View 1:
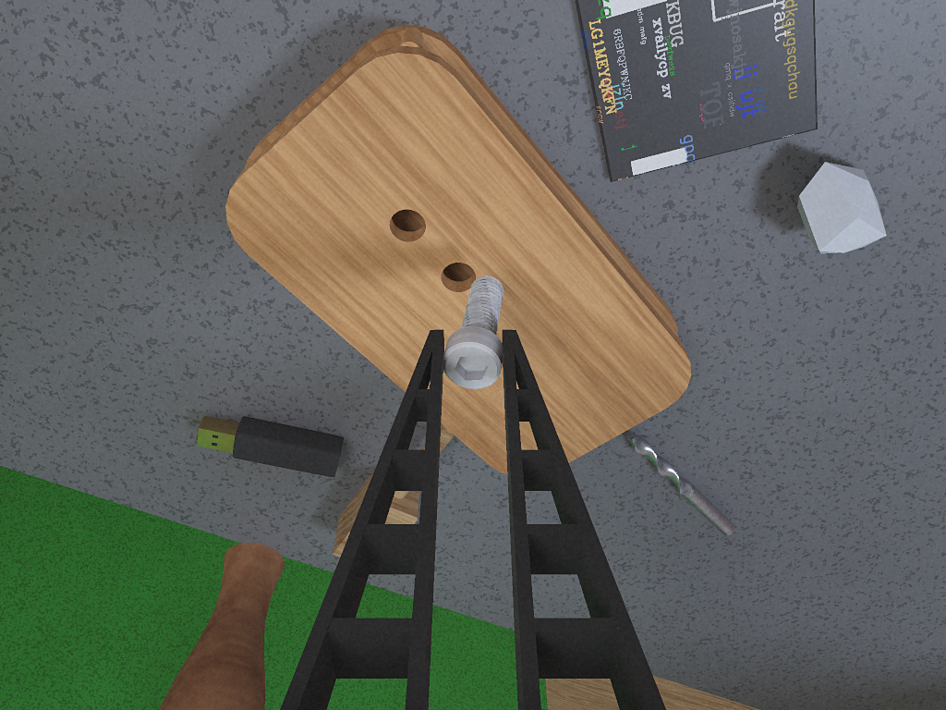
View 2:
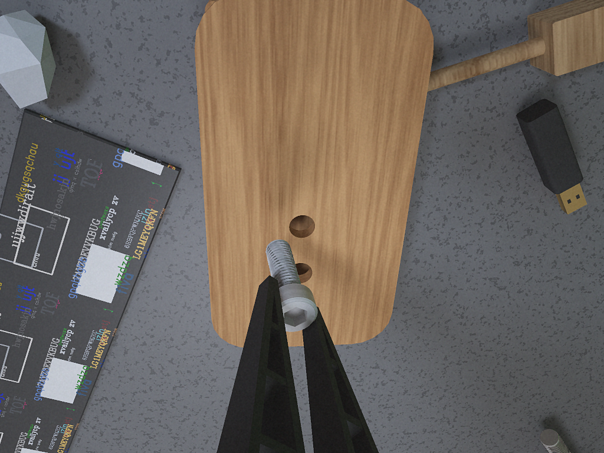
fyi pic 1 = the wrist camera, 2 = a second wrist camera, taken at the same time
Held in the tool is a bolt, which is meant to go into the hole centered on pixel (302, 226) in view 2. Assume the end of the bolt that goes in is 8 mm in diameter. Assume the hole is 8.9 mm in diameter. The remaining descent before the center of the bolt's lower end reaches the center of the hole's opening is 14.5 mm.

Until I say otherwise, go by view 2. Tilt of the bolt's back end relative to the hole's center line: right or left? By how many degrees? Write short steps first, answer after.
Leading end at [277, 248]
30 mm back along its center line: [295, 315]
If it were straight, that would be at [284, 309]
The difference has a component of 9.4 px right
At about 3.79 px/mm, that's 9.4 / 3.79 = 2.5 mm
Its back end leans asin(2.5 / 30) = 5° that way, so its leading end points left
Final answer: right, 5°
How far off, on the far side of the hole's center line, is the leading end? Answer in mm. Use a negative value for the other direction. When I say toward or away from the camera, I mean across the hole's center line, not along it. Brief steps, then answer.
View 2: leading end at [277, 248], hole at [302, 226]
View 1: leading end at [487, 289], hole at [458, 277]
Let g be the gap along the axis, d the offset away from view 2's camera, and s the offset to the right in view 2
s ≈ -8.9 mm
In view 2 it looks 5.4 mm out along the axis: 0.5 g + 0.86 d + 0.05 s = 5.4
In view 1 it looks 2.6 mm out along the axis: 0.52 g - 0.54 d + 0.66 s = 2.6
Solving: g = 14.6 mm, d = -1.7 mm
Final answer: -1.7
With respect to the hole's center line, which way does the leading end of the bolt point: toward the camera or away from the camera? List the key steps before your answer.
If it were straight, the bolt would be seen about 32° from end-on
It's seen about 37° from end-on
Its back end leans 37 - 32 = 5° away from the camera, so its leading end points toward the camera
Final answer: toward
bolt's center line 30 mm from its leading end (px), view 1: [471, 366]
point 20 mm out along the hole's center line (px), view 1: [457, 322]
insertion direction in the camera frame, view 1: [0.00, -0.60, 0.80]
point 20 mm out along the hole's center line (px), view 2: [308, 258]
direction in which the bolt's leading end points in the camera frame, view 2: [-0.19, -0.55, 0.81]
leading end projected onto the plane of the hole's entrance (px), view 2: [275, 226]
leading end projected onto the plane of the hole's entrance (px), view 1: [486, 258]
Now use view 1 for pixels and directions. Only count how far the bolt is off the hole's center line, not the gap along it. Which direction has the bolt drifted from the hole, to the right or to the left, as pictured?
It has drifted to the right.
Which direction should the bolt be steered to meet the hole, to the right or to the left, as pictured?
It should be steered to the left.
